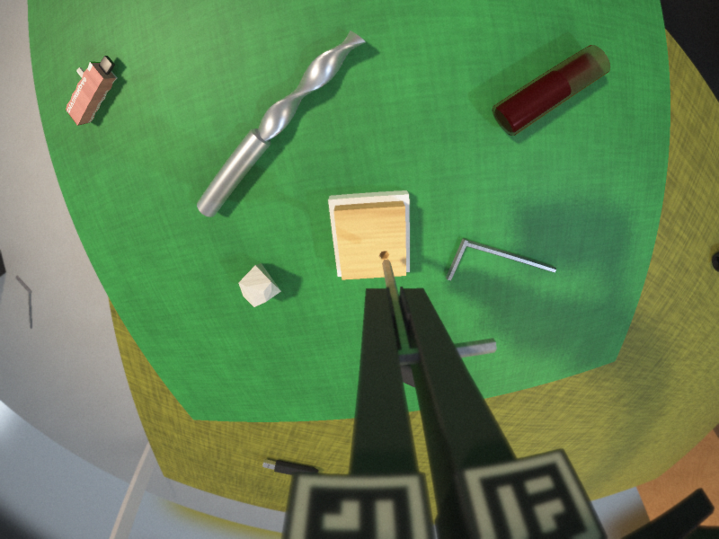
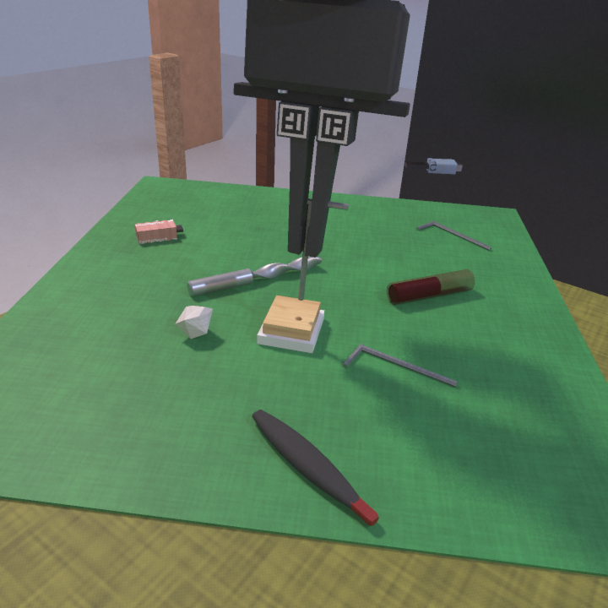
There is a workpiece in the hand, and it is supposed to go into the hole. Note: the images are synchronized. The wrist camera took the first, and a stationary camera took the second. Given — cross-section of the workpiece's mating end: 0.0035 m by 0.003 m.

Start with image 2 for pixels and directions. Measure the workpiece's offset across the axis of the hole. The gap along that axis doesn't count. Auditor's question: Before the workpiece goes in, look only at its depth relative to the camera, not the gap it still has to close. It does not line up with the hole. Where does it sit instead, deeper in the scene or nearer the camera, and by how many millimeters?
Deeper in the scene, 2.7 mm
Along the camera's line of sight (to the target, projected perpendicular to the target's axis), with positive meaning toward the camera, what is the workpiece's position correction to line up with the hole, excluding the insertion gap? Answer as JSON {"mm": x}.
{"mm": 2.7}
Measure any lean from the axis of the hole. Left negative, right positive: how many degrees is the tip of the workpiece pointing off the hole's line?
-2°
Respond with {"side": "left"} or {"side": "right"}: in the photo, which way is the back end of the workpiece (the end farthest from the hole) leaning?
{"side": "right"}
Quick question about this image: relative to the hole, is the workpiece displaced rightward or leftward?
It's displaced rightward.
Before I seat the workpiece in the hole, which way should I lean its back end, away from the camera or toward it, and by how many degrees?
Toward the camera, by 7 degrees.
